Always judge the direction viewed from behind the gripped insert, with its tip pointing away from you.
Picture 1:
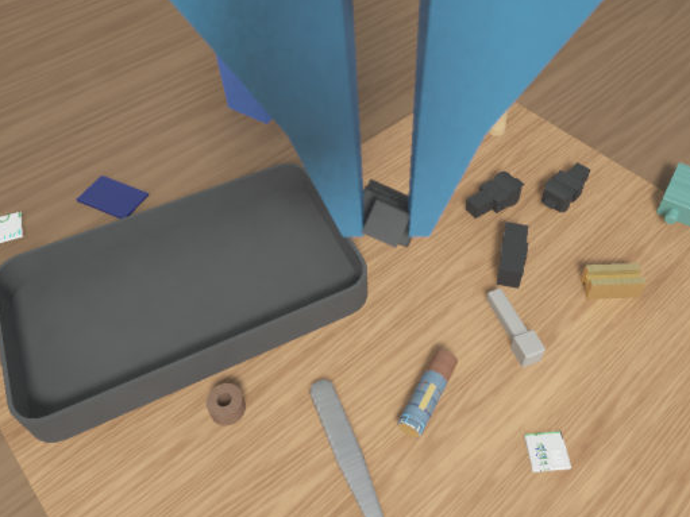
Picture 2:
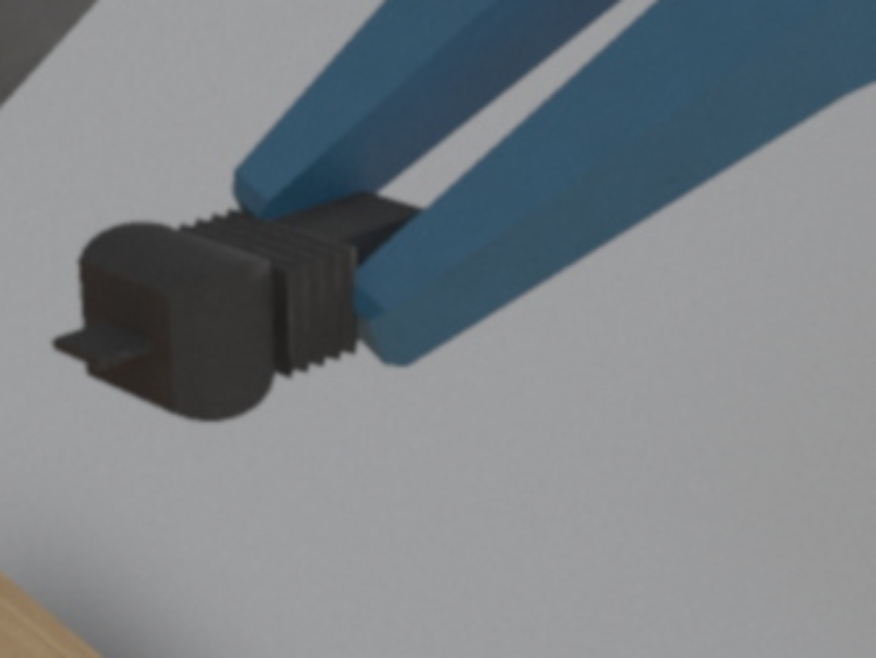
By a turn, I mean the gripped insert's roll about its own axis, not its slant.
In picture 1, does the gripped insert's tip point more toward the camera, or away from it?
Away
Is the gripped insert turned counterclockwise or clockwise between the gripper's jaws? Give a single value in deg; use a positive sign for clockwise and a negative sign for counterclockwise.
24
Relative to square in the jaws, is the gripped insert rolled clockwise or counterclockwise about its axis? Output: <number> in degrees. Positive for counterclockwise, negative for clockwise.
-24
